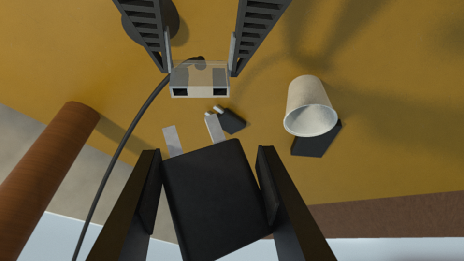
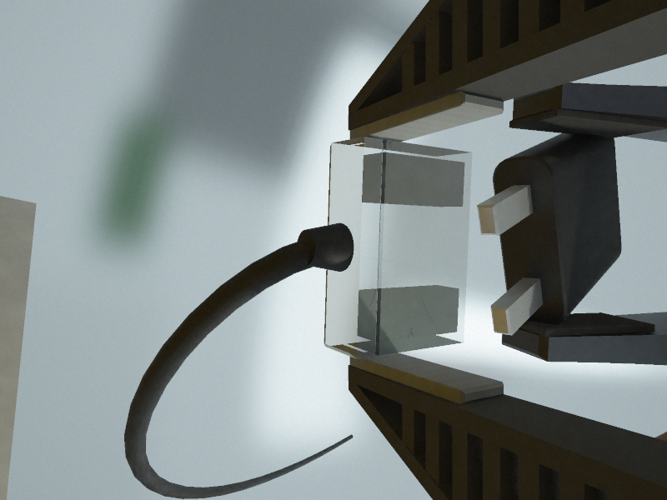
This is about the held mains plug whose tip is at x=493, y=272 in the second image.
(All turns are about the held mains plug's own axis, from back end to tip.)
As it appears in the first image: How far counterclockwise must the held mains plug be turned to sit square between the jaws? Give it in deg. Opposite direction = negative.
2

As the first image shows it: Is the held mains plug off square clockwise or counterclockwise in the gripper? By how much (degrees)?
clockwise, 2°
